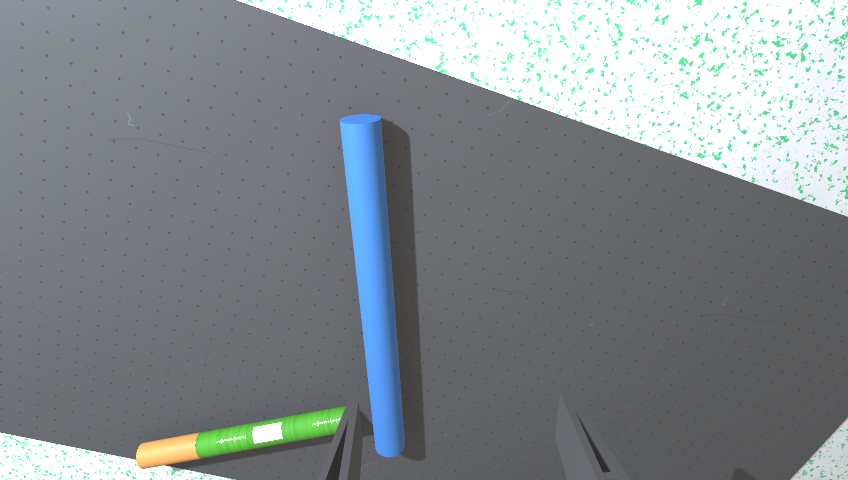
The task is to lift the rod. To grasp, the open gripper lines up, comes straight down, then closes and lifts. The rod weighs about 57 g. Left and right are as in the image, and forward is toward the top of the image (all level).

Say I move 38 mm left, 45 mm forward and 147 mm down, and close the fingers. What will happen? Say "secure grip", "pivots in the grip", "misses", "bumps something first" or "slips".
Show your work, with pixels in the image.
Open fingertips: [299, 115] and [408, 113]
Their height above the table: 11 mm
Way in: clear.
The fingers overlap it by 9 mm from their tips.
Width at the pads: 19 mm
Once gripped, the pads press on it about 5° from head-on.
Weight: about 57 g
Center of mass: [377, 308], 106 mm horizontally from the middle of where it's gripped
The pads can hold that.
Answer: secure grip
